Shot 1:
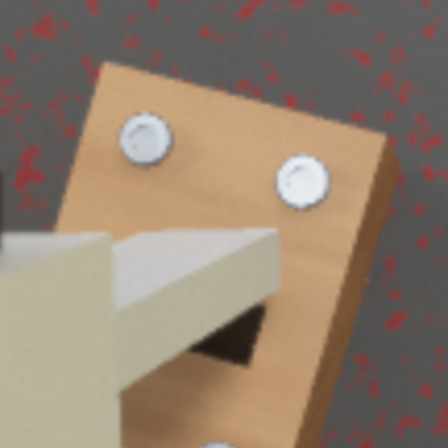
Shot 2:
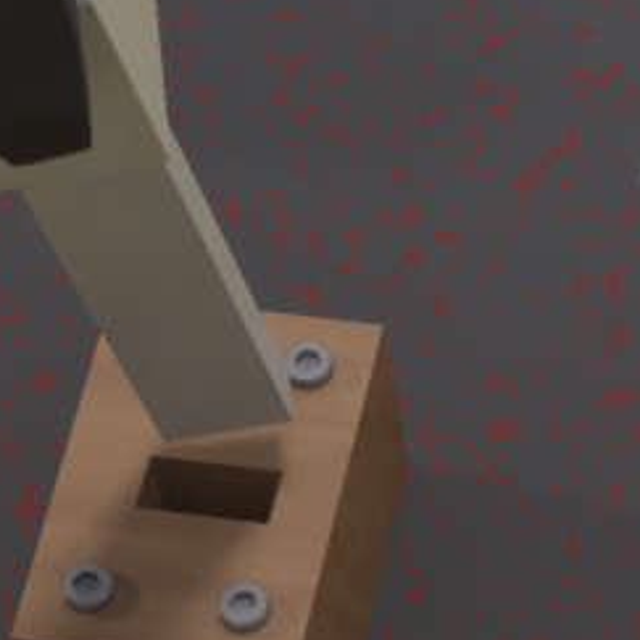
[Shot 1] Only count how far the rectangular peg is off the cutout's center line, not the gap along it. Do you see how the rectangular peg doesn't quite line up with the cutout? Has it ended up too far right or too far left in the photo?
It's ended up too far right.
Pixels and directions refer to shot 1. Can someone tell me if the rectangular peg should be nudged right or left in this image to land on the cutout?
It should be nudged left.
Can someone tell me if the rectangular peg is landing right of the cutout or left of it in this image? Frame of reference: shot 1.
It's landing right of it.
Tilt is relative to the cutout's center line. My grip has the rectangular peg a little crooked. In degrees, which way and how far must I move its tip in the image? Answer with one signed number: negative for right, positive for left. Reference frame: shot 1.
4.6°
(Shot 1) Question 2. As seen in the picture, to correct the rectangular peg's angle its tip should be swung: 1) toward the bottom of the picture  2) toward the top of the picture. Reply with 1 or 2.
1
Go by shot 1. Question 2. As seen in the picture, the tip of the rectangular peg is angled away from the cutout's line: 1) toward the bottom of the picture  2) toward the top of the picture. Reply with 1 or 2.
2
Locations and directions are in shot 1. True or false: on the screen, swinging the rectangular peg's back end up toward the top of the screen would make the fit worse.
False
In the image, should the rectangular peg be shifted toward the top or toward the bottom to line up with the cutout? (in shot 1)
Toward the bottom
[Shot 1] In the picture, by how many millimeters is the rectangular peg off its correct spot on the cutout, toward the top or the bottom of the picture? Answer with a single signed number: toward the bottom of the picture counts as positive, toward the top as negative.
-4.5 mm
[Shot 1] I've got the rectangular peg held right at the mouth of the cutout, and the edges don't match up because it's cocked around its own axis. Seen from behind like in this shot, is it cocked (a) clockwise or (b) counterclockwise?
b
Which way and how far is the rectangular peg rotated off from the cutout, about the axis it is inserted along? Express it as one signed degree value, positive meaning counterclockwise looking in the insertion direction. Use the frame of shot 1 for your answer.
+16.7°
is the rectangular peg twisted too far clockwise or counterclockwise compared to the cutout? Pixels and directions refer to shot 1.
counterclockwise
